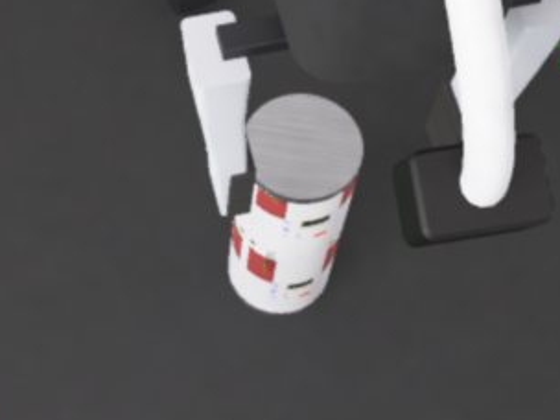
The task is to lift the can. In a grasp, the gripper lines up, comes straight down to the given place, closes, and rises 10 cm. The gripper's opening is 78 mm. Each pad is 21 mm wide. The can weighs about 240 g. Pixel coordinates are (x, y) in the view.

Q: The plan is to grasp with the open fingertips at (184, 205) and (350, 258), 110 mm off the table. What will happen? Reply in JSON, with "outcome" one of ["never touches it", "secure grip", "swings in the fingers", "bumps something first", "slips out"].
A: {"outcome": "slips out"}
